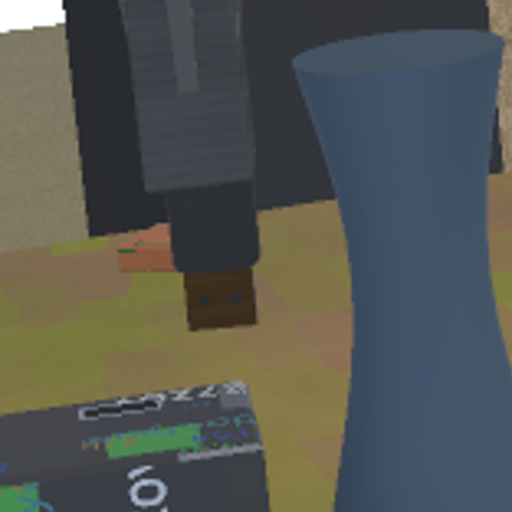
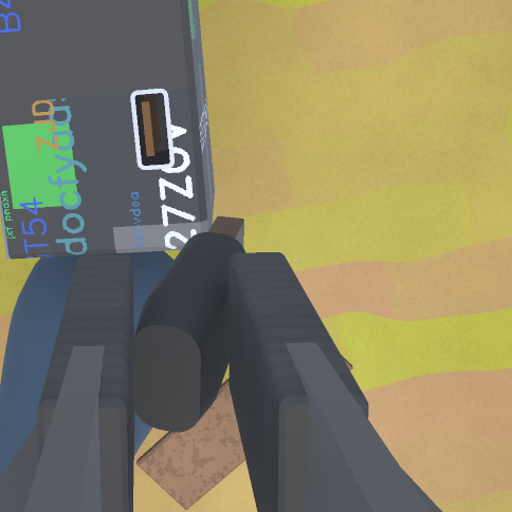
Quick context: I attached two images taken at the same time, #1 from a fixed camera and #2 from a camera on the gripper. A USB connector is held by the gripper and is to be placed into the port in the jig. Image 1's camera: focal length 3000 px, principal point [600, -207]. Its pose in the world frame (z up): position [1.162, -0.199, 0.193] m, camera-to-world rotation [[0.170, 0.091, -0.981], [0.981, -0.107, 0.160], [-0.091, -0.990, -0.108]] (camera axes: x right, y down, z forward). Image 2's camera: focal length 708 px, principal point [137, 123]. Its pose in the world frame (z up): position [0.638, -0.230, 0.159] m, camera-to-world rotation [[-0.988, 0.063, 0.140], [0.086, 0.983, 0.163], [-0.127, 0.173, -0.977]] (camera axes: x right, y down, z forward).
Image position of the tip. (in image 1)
[223, 323]

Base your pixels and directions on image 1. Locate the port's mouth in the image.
[120, 408]

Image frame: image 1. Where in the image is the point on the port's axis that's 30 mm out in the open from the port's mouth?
[101, 238]

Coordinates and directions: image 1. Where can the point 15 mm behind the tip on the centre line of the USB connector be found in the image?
[215, 245]

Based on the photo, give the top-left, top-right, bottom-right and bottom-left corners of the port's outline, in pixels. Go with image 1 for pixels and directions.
[83, 409], [156, 399], [157, 407], [84, 418]

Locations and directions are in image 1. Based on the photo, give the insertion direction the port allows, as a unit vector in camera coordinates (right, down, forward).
[0.09, 0.99, 0.11]

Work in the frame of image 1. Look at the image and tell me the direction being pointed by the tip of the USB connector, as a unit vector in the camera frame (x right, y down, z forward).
[0.06, 0.96, 0.28]

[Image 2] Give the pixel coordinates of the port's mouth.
[152, 129]

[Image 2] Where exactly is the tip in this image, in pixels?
[229, 252]

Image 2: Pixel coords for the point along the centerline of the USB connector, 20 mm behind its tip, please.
[203, 305]

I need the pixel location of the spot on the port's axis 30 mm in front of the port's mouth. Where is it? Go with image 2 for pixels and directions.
[128, 171]

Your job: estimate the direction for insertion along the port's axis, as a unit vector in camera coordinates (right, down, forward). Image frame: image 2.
[0.13, -0.17, 0.98]

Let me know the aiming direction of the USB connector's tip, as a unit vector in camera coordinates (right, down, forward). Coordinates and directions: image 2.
[0.30, -0.18, 0.94]

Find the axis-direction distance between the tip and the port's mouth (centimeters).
0.92 cm

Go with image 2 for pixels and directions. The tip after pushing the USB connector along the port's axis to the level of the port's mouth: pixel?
[229, 233]

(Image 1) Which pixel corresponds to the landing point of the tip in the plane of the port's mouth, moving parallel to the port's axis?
[228, 373]

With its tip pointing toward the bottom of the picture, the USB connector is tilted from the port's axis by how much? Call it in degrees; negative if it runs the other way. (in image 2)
-1.1

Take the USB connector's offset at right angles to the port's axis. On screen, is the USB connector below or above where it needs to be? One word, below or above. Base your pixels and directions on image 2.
below

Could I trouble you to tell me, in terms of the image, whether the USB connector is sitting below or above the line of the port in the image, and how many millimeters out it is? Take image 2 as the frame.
Below, 18.1 mm

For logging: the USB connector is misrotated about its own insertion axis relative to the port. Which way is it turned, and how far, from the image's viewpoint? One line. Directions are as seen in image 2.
clockwise 6.2 degrees

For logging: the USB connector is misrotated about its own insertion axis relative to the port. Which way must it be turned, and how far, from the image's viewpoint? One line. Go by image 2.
counterclockwise 6.2 degrees

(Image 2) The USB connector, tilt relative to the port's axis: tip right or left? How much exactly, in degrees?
Right, 10.2°

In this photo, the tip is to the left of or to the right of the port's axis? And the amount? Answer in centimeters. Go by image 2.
Right, 1.35 cm

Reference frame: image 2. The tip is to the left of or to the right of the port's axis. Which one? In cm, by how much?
Right, 1.35 cm

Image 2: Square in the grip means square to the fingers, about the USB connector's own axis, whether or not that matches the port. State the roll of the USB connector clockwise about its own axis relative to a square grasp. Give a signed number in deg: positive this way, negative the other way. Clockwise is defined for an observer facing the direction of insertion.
+1.2
